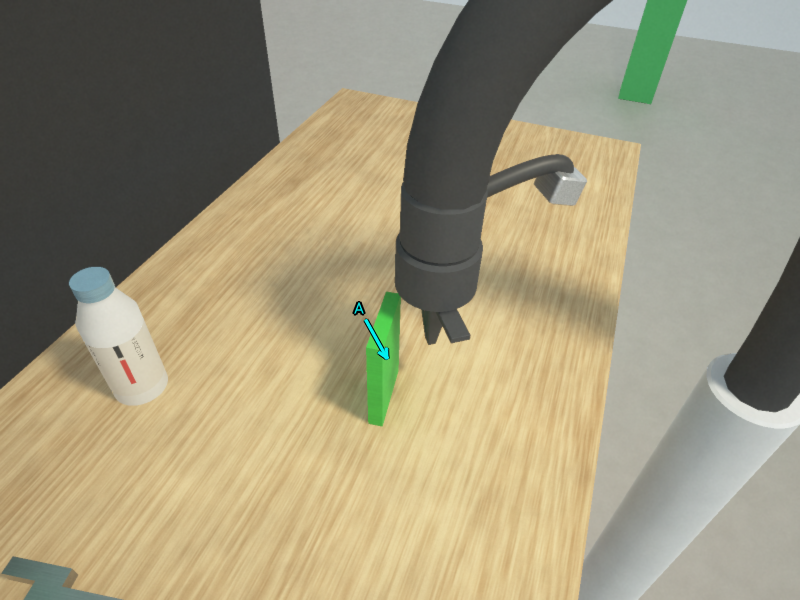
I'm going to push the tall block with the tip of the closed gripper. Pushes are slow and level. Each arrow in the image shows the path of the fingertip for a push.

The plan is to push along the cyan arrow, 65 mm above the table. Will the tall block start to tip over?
Yes
